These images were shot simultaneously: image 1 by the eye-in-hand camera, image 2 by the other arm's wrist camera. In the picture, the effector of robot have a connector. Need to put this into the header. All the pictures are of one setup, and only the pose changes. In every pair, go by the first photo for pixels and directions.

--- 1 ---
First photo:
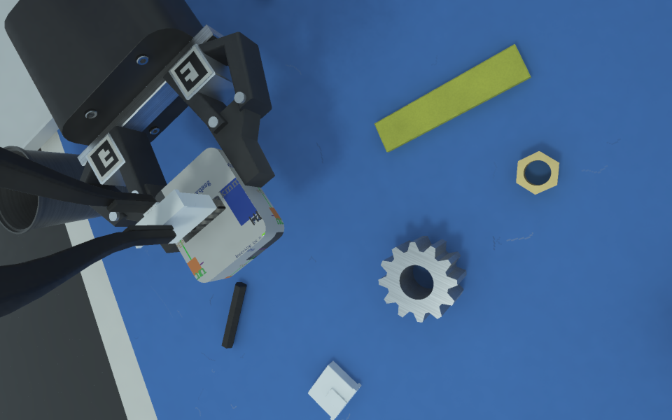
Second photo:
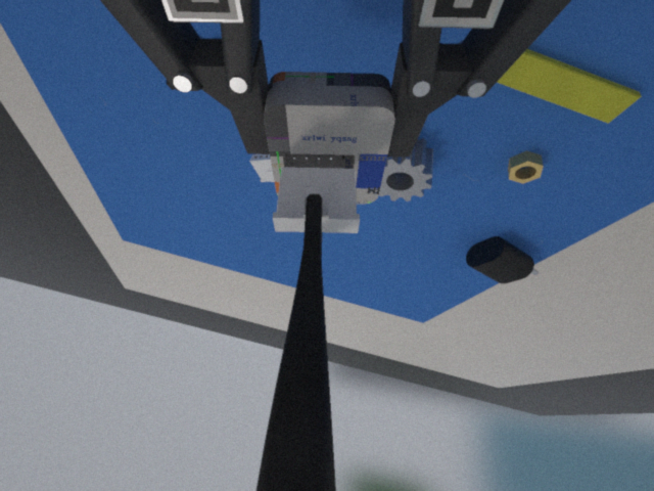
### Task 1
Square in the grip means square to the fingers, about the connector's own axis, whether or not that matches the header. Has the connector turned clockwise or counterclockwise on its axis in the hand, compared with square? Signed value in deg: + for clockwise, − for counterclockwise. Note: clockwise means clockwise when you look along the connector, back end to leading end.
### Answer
0
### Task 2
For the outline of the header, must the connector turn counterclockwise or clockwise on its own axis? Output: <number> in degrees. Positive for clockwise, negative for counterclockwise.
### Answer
0
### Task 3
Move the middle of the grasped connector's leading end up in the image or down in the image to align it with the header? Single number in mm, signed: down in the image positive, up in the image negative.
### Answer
0
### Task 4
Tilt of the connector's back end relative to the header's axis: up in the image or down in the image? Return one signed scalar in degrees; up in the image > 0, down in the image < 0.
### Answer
0
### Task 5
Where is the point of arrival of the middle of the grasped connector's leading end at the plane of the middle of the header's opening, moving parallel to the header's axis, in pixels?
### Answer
(201, 219)

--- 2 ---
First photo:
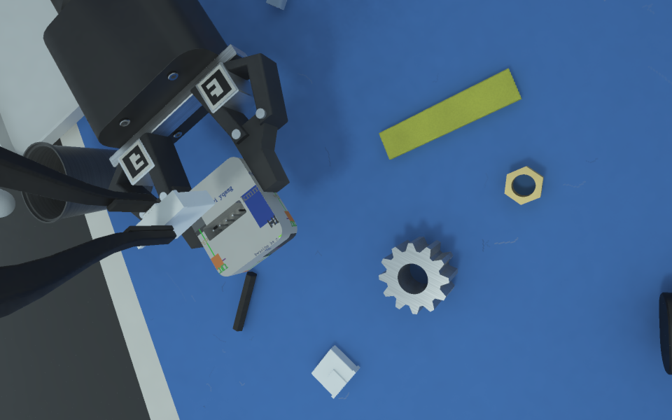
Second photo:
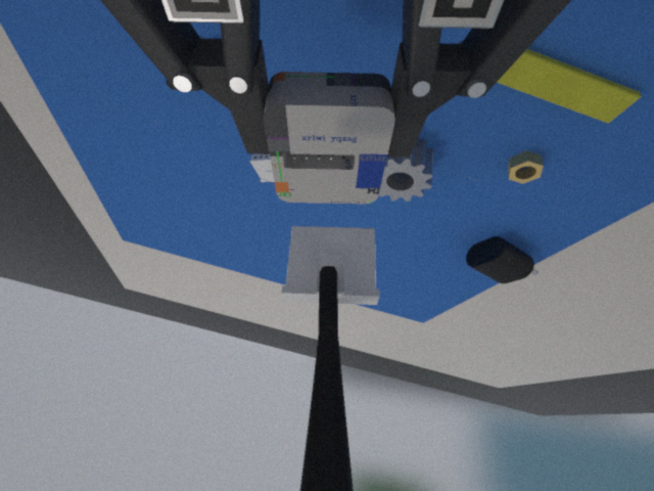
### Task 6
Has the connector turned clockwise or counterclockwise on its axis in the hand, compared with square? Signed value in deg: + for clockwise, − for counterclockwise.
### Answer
0
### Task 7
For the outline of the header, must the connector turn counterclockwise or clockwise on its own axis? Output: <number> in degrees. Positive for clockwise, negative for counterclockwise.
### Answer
2
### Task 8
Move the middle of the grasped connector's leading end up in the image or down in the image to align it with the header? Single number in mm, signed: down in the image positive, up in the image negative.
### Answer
3
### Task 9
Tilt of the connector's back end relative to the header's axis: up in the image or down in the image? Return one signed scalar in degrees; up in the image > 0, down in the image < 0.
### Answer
-4
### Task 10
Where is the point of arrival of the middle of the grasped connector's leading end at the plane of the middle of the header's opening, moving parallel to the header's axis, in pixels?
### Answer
(231, 213)

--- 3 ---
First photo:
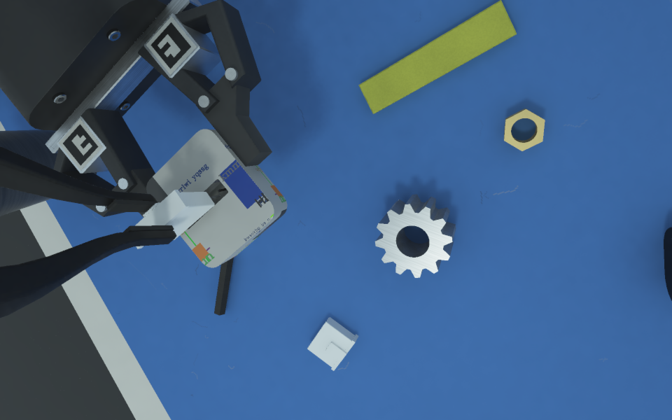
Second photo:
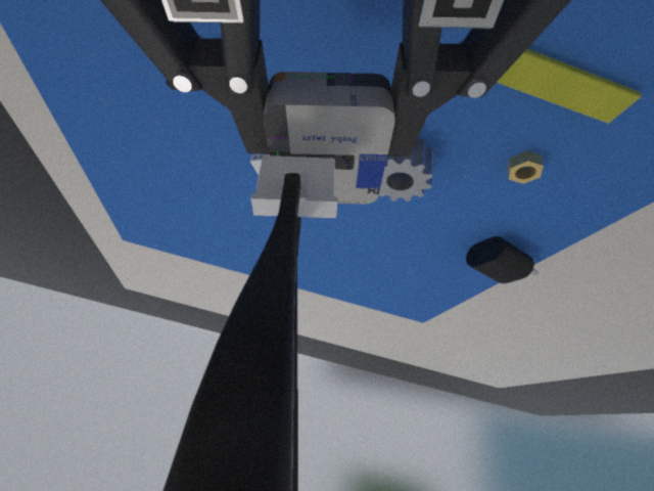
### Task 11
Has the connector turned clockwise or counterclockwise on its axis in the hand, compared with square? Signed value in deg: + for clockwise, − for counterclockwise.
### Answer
0
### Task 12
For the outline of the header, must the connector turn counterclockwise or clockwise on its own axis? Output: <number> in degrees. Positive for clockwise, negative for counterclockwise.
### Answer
-2
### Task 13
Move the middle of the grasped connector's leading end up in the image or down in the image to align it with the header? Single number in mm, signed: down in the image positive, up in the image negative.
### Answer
-3
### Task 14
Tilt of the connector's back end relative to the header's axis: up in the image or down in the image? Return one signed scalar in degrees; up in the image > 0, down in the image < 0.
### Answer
6
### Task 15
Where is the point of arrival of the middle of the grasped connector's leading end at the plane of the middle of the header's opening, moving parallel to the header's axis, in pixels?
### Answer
(191, 215)
